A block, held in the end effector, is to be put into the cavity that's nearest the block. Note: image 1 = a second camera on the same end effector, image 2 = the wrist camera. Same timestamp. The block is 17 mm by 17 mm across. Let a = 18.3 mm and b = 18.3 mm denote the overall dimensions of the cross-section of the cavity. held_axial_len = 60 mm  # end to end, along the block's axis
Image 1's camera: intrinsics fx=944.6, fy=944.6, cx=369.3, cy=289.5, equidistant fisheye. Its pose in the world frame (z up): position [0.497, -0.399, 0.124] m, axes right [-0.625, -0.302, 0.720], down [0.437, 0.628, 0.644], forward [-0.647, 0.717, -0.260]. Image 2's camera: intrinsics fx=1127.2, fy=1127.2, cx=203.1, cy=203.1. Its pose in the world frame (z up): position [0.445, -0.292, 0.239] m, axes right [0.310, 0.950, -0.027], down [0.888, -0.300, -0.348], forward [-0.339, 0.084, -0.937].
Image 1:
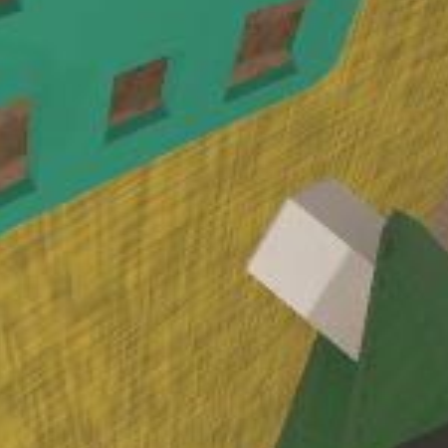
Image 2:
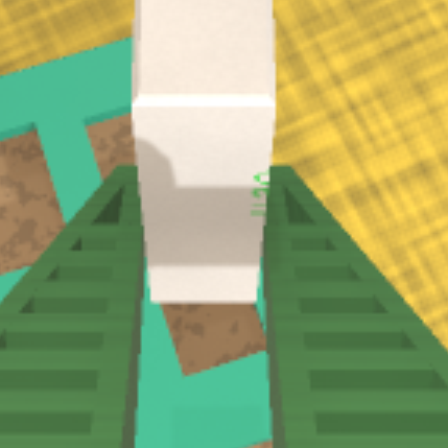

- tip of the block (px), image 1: [286, 219]
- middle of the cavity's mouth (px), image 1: [144, 97]
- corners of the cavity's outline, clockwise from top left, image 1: [114, 75], [185, 48], [170, 116], [103, 146]
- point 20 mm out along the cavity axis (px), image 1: [208, 155]
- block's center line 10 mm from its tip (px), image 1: [327, 253]
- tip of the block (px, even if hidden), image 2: [203, 257]
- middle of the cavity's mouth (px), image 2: [213, 320]
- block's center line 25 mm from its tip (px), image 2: [203, 184]
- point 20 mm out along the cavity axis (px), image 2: [211, 292]
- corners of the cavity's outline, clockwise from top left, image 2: [156, 292], [241, 264], [271, 348], [183, 377]
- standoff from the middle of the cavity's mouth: 41.2 mm
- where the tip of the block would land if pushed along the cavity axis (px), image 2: [209, 319]
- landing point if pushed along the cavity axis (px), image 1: [145, 93]
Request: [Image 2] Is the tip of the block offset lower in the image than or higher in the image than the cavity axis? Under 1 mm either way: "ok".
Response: ok
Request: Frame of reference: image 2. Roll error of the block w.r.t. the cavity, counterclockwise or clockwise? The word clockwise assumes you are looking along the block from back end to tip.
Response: clockwise
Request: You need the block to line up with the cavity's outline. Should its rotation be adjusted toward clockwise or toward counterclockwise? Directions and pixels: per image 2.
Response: It should be adjusted toward counterclockwise.
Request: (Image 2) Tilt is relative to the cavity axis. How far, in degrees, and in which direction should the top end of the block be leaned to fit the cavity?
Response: 2° to the left
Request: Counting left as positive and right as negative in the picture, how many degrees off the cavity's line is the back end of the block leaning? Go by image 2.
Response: -2°
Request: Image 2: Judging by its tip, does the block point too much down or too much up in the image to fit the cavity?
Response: down
